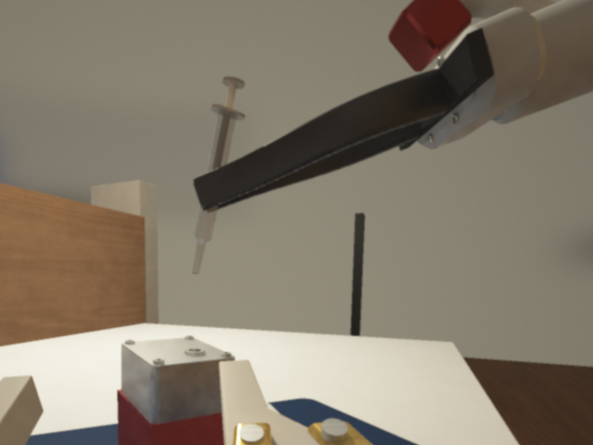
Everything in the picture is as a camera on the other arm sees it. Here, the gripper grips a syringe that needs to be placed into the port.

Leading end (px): x=195, y=273
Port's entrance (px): x=194, y=350
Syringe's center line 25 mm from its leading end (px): x=203, y=231
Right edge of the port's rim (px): x=201, y=350
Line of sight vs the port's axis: 76 degrees
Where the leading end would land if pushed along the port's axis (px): x=192, y=348
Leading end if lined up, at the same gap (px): x=197, y=273

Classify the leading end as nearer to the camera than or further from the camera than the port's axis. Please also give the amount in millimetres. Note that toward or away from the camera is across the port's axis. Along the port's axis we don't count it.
Unclear from this view: probably between 2.0 mm nearer and 9.0 mm further. A closer look or another angle would help.

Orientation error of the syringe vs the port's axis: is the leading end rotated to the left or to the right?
Left

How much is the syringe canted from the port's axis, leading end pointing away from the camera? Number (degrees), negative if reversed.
4

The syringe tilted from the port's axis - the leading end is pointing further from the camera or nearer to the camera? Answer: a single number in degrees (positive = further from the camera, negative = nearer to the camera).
4
